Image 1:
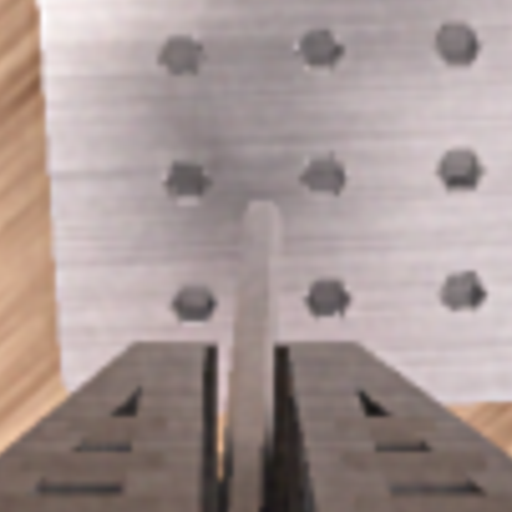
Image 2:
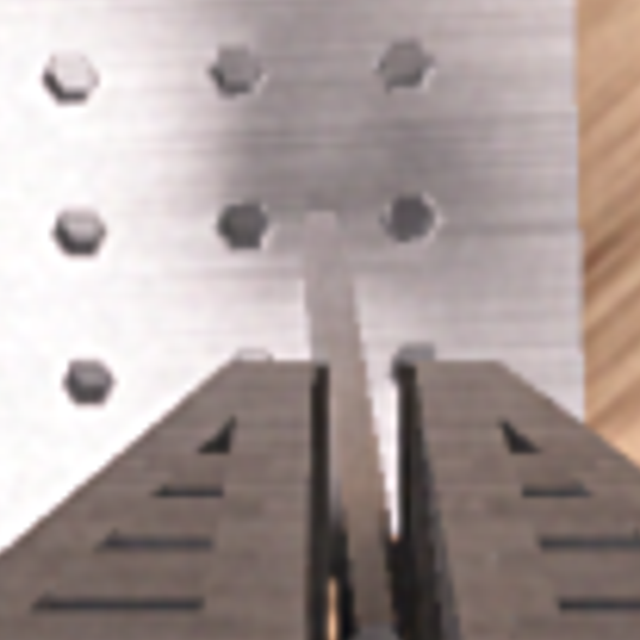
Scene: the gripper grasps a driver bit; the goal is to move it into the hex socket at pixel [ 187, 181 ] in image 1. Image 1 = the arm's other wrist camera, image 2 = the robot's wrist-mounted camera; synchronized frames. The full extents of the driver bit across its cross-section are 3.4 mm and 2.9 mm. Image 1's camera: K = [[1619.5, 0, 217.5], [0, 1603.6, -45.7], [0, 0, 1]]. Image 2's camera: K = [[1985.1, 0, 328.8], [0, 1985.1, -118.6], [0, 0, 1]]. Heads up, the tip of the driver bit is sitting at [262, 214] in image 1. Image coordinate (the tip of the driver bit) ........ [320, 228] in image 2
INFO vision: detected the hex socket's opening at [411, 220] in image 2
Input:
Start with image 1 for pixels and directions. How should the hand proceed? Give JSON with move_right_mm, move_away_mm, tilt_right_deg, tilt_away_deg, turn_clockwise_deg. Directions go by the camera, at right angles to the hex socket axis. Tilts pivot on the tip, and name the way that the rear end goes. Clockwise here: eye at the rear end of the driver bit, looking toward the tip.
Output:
{"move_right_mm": -7.0, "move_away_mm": -1.4, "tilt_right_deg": 3, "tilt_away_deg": 0, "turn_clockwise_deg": -2}
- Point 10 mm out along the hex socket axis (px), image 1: [185, 214]
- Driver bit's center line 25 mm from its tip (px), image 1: [257, 315]
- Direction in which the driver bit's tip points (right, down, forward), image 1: [0.05, -0.15, 0.99]
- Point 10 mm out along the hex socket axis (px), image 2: [416, 263]
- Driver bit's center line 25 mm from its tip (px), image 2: [337, 357]
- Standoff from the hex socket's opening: 6.0 mm
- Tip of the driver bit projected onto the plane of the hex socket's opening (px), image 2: [321, 203]
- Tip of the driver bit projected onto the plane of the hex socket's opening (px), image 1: [261, 195]
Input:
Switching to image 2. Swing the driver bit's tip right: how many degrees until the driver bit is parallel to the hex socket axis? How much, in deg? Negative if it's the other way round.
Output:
3
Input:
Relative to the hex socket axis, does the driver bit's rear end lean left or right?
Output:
Right
